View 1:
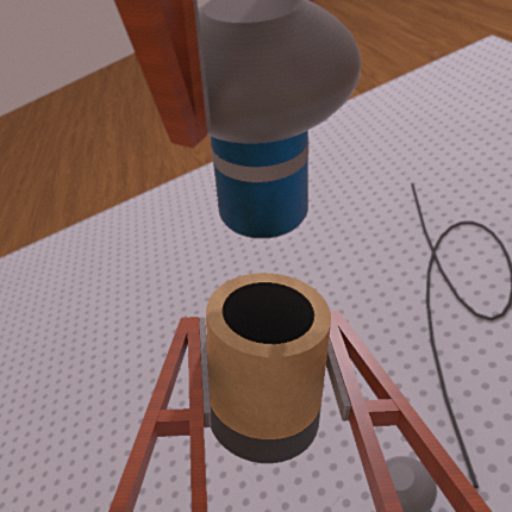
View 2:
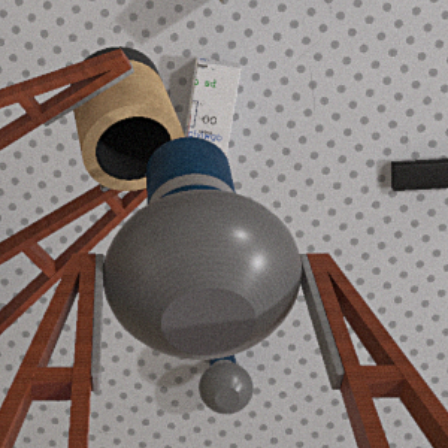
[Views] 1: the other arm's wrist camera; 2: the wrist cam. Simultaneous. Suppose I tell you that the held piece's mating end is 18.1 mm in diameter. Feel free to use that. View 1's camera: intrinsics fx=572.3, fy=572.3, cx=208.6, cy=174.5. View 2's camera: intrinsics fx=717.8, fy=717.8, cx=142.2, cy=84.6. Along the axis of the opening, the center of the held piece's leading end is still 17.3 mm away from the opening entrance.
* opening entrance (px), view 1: [268, 311]
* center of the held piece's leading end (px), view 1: [263, 210]
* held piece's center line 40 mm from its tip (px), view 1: [252, 19]
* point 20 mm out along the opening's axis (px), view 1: [272, 226]
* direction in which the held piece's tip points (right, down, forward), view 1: [0.10, 0.81, 0.57]
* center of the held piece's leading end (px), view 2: [187, 169]
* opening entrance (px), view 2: [133, 149]
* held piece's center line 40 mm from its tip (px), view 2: [206, 311]
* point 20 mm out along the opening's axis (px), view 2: [149, 202]
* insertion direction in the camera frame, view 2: [-0.18, -0.50, 0.85]
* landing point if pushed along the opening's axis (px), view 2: [170, 126]
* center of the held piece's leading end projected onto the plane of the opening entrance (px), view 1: [260, 278]
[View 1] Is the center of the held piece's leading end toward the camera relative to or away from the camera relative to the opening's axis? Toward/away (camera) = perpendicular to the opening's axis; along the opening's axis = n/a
away
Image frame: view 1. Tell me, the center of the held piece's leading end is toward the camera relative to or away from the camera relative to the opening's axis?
away
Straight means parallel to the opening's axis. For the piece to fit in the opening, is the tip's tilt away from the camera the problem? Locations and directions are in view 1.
Yes
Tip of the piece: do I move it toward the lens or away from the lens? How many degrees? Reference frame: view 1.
Toward the lens, 8°
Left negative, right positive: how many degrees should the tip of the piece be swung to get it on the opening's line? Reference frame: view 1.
-4°
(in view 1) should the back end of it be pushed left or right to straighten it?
right
